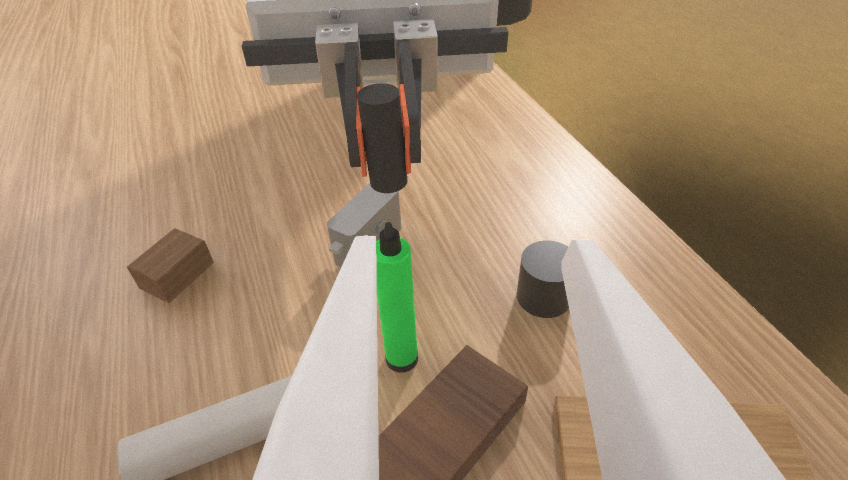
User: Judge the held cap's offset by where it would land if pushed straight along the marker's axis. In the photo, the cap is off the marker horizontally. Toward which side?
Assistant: The right side

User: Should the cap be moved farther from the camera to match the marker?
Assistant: Yes

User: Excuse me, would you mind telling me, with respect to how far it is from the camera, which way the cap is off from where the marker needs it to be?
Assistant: Too near the camera

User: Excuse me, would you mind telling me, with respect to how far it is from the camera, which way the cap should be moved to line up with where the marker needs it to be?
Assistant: Farther from the camera
